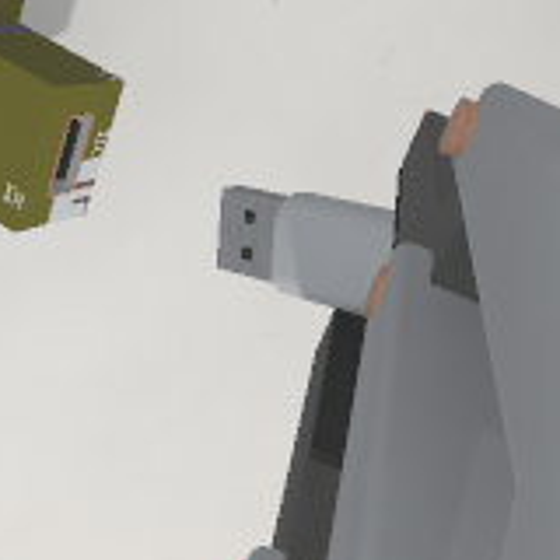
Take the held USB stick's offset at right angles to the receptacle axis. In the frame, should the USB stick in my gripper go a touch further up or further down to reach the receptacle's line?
down

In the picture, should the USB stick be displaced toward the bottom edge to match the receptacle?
Yes

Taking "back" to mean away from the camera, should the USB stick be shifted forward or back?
forward

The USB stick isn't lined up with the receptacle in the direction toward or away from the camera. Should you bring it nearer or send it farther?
Nearer

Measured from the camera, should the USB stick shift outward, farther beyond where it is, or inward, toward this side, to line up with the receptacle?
Inward

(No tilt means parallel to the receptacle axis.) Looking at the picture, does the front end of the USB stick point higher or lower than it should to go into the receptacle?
lower

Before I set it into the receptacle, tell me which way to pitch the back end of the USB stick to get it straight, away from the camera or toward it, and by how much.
Away from the camera by 18°

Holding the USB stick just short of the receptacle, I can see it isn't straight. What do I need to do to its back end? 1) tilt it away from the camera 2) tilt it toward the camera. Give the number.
1

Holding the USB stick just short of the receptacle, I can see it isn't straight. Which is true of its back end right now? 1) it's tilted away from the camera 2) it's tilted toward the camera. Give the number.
2
